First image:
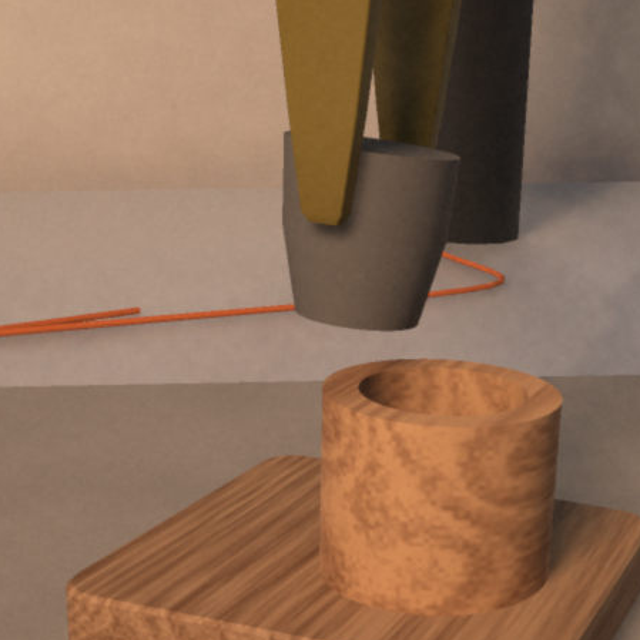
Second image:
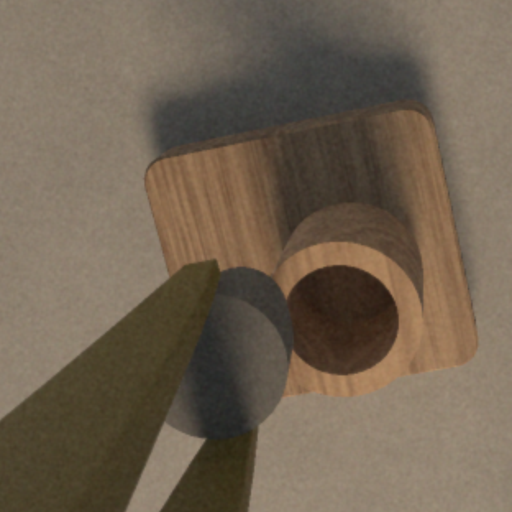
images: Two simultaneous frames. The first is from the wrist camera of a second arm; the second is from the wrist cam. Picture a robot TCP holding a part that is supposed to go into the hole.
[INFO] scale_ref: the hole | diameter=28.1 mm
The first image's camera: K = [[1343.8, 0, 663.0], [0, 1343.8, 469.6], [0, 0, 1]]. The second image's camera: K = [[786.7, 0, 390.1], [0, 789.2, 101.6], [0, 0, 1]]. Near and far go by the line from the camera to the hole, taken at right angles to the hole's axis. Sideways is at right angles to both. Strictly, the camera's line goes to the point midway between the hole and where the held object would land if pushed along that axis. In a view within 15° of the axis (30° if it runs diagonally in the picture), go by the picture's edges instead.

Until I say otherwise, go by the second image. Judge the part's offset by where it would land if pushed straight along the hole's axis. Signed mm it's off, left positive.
22.4 mm
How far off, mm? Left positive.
22.4 mm
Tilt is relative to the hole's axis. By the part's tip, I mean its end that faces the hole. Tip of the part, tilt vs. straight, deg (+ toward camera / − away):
-4°
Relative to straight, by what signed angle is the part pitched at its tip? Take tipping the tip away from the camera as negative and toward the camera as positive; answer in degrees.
-4°
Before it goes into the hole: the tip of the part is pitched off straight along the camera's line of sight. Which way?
Away from the lens
